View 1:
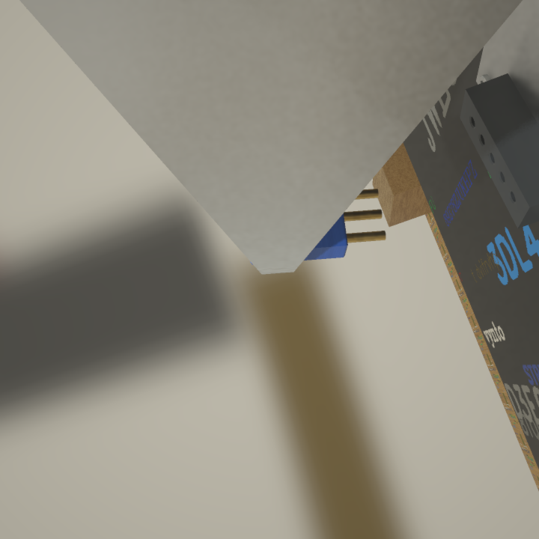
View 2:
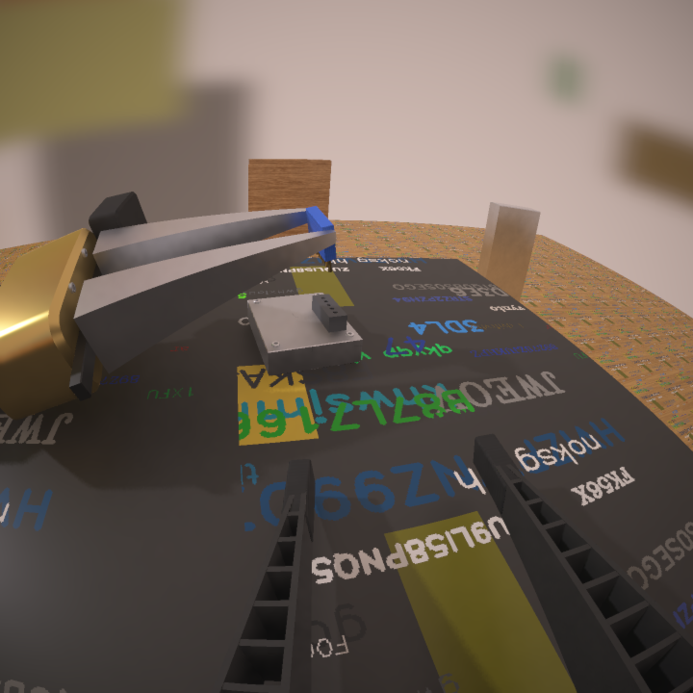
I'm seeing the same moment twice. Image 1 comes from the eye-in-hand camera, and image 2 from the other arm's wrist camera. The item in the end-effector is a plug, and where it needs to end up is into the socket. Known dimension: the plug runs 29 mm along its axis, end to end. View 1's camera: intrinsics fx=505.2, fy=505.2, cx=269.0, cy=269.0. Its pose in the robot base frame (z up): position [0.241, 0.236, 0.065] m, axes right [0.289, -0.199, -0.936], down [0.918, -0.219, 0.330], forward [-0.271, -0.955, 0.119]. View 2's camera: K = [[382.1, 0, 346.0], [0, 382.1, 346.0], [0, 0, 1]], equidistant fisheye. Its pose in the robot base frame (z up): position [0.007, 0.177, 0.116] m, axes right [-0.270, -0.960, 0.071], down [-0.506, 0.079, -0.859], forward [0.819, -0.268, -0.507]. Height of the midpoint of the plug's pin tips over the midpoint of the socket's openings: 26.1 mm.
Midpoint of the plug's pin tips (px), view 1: (377, 193)
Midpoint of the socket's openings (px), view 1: (491, 158)
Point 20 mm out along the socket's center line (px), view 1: (403, 190)
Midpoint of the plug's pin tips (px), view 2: (323, 262)
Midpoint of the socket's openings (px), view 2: (329, 304)
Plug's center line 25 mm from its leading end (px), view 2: (319, 222)
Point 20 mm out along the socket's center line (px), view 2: (330, 272)
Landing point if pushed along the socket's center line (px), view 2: (321, 305)
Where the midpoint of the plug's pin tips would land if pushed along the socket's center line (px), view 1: (496, 150)
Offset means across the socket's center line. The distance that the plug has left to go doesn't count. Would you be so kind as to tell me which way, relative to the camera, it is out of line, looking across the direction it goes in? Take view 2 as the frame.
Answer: Toward the camera
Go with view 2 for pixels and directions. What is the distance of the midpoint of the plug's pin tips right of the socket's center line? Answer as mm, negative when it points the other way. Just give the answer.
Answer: -4.3
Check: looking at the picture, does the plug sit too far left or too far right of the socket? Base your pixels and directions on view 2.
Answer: Too far left
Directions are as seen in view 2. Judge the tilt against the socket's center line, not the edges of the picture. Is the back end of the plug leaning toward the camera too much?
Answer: Yes
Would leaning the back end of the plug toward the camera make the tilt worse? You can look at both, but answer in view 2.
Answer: Yes
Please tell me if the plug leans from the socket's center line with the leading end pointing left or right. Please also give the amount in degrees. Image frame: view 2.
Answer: Right, 7 degrees
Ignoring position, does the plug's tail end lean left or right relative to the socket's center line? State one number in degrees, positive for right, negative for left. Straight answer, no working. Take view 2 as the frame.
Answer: -7
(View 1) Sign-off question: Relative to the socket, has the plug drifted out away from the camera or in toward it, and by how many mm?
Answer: In toward the camera, 4.2 mm
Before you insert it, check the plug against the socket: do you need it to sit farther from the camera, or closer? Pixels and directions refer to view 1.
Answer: Farther
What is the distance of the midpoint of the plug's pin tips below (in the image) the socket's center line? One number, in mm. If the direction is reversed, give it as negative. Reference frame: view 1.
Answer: -1.3
